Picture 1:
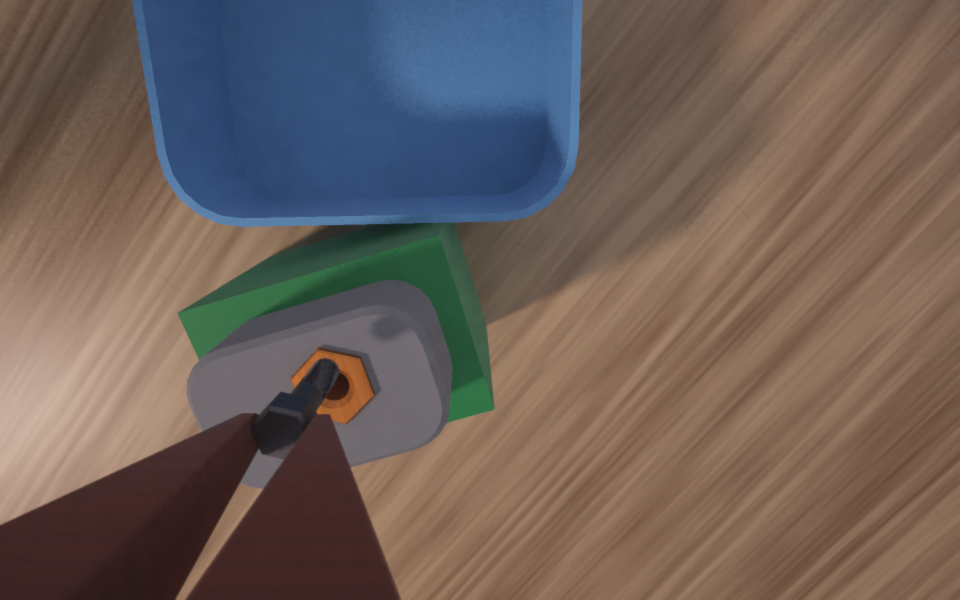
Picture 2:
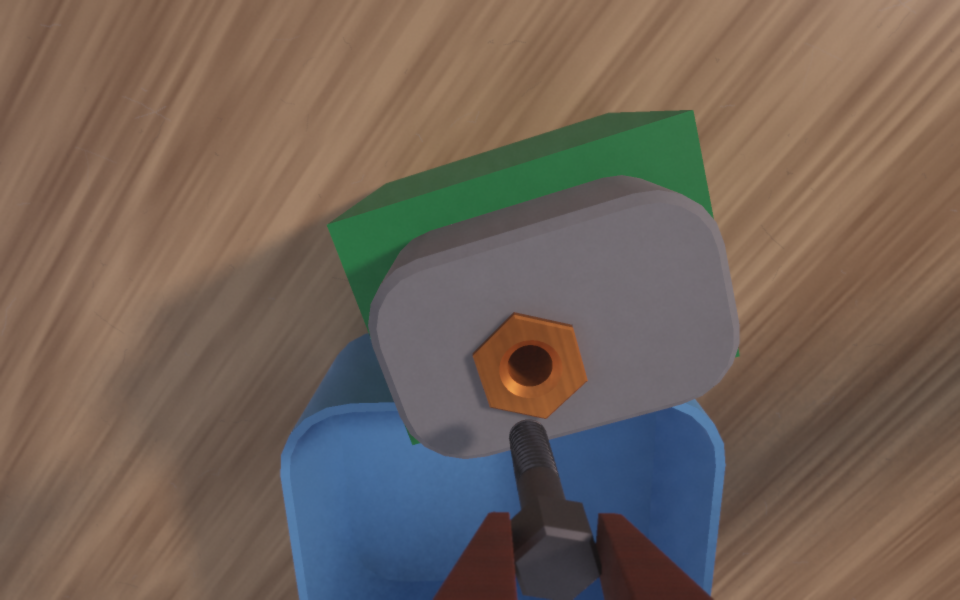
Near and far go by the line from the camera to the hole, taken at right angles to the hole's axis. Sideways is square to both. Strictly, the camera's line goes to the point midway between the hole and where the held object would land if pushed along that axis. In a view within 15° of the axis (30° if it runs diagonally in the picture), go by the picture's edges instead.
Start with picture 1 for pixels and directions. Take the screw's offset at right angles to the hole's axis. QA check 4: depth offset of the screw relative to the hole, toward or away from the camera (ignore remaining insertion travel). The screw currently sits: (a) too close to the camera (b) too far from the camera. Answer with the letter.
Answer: a
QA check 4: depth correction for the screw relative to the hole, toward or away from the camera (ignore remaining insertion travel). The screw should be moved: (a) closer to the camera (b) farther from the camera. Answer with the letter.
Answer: b
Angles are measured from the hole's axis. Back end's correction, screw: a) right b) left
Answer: a
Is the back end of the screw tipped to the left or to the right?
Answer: left
